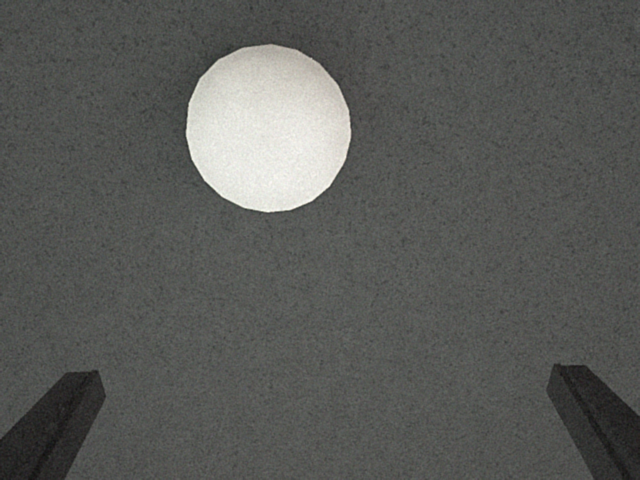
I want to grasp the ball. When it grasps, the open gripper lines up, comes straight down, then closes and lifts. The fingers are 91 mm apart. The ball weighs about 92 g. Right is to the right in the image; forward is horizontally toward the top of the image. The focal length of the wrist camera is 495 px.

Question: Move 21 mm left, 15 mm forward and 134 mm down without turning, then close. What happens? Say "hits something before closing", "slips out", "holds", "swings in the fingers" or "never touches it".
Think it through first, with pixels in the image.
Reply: Open fingertips: (167, 132) and (379, 128)
Their height above the table: 25 mm
Way in: clear.
The fingers overlap it by 41 mm from their tips.
Width at the pads: 66 mm
Once gripped, the pads press on it head-on.
Weight: about 92 g
Center of mass: (269, 131), 3 mm horizontally from the middle of where it's gripped
The pads can hold that.
Answer: holds

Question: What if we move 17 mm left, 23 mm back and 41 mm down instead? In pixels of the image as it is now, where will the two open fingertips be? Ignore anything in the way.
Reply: (116, 342) and (419, 337)
